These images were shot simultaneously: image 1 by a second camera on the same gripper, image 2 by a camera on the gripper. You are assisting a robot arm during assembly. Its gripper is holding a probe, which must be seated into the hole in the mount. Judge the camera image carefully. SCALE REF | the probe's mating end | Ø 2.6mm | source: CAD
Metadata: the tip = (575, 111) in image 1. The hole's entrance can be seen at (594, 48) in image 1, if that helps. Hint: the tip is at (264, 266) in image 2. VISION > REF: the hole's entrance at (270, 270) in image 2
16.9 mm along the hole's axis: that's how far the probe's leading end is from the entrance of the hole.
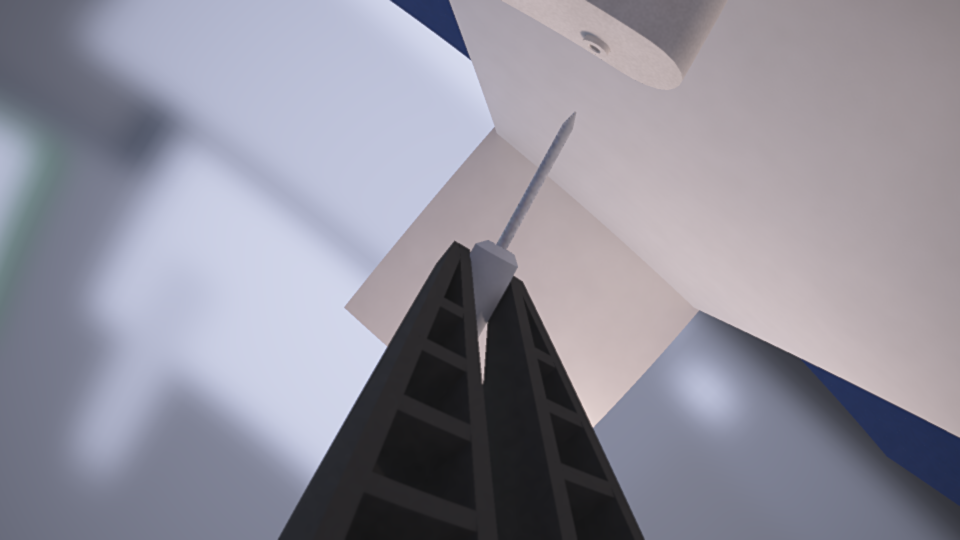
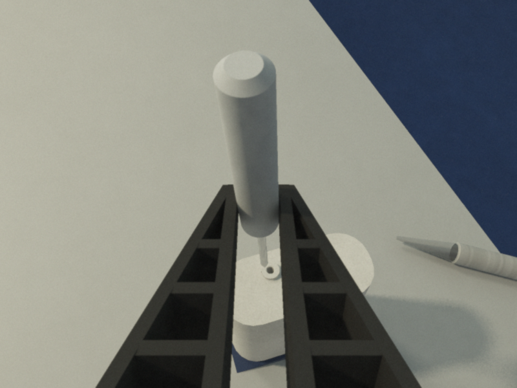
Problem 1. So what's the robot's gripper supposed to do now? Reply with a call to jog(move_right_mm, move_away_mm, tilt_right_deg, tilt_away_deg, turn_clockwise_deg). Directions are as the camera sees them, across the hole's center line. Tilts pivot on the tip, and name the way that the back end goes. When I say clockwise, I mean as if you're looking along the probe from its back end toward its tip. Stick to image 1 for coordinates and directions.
jog(-4.0, 5.2, -3, 3, 0)
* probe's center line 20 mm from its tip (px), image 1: (532, 189)
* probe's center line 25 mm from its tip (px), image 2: (261, 236)
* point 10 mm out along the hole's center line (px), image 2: (270, 258)
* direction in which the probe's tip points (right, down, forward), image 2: [0.05, 0.49, 0.87]
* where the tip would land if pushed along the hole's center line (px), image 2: (264, 285)
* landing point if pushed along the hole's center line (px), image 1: (613, 51)
